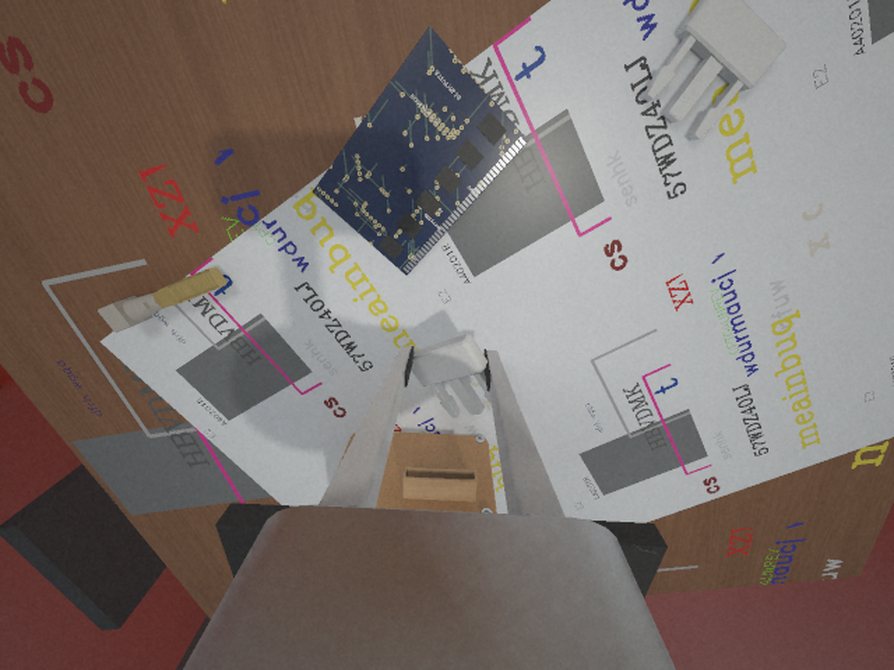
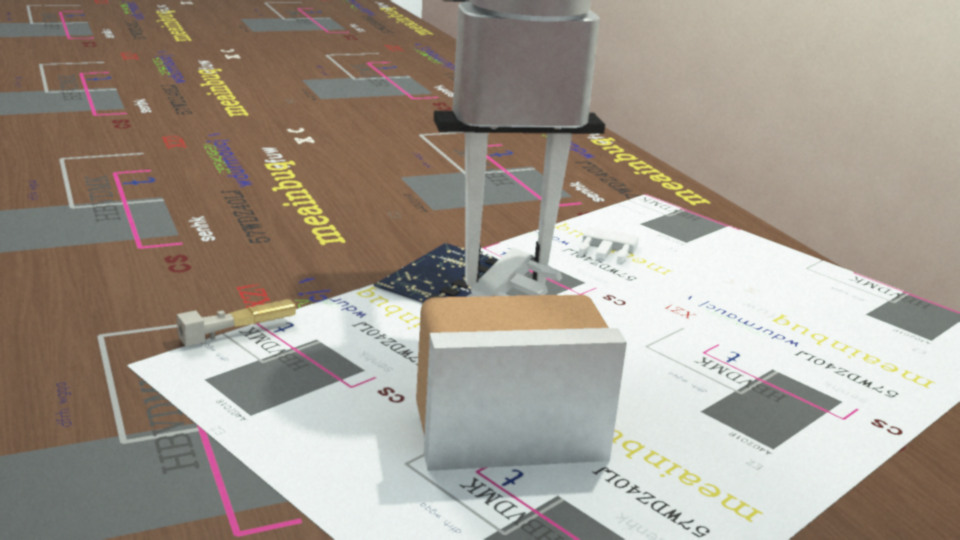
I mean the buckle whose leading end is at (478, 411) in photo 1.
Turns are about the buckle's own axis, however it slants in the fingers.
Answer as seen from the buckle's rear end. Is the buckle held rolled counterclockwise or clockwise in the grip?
Clockwise
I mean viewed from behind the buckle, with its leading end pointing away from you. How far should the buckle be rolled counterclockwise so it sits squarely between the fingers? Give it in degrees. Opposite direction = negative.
29
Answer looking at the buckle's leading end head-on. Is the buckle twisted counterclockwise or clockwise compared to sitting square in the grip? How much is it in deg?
Counterclockwise, 29°
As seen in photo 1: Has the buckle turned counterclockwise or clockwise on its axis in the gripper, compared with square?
Clockwise
